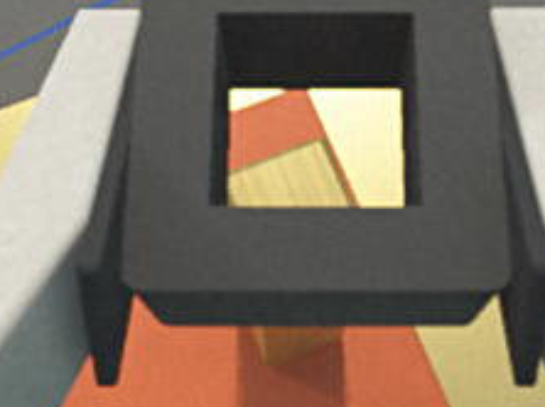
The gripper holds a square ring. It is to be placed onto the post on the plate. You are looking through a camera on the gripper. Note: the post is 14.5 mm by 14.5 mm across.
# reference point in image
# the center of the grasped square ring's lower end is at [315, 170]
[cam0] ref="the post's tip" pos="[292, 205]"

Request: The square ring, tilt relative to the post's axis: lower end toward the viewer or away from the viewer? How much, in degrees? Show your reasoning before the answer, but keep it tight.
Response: If it were straight, the square ring would be seen about 19° from end-on
It's seen about 17° from end-on
Its back end leans 19 - 17 = 2° toward the viewer, so its lower end points away from the viewer
=> 2° away

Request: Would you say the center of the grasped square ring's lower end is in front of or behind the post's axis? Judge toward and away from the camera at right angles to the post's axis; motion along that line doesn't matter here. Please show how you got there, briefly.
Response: Lower end at [315, 170], post at [292, 205]
Gap along the axis ≈ 29.4 mm
Pushed straight on, it lands at [309, 248]
Its miss has a component of 42.6 px toward the viewer
Scale that way ≈ 8.03 px/mm
Offset = 42.6 / 8.03 = 5.3 mm
=> in front

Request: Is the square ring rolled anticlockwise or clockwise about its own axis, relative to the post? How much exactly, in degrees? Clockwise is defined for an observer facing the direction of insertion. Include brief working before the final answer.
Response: Across its lower end, its midline runs from [162, 170] to [468, 170]
Matched to the post, that would run from [171, 228] to [453, 115]
So it's rolled about 23° clockwise
=> 23° clockwise
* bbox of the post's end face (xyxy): [226, 141, 360, 272]
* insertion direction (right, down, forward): [-0.02, 0.44, 0.90]
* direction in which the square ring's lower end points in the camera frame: [0.01, 0.41, 0.91]
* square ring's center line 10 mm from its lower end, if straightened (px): [318, 134]
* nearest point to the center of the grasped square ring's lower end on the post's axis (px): [294, 117]
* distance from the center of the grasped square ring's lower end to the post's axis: 5.8 mm
